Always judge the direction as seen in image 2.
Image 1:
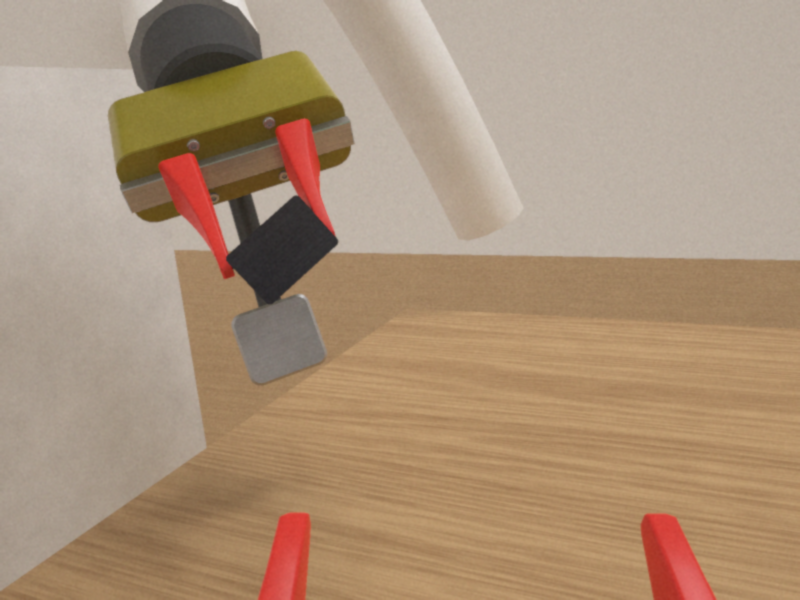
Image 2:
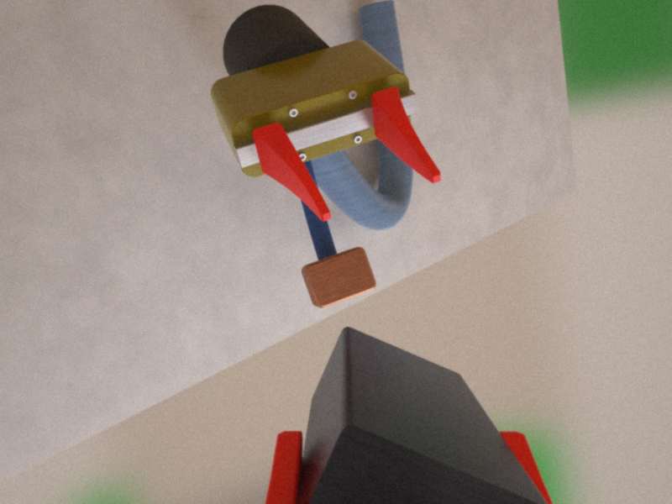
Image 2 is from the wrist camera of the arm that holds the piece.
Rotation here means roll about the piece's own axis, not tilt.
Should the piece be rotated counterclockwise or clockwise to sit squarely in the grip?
Counterclockwise

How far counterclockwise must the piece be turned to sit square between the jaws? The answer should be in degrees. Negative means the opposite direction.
23
